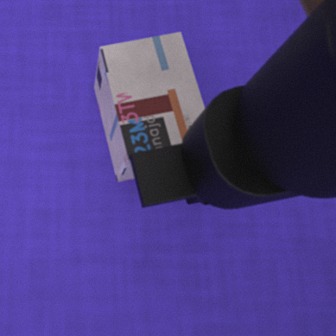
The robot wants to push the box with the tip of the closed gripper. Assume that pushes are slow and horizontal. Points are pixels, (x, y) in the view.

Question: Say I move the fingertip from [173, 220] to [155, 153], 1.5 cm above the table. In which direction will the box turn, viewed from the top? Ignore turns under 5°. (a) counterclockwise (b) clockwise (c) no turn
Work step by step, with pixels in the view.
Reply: In the view, it goes mostly up.
The center of mass is at [146, 111]. Projected to the push's height, it's at [144, 116].
The push's line passes through the center of mass.
Pushing up, through the center of mass, slides it with almost no turn.
Answer: c
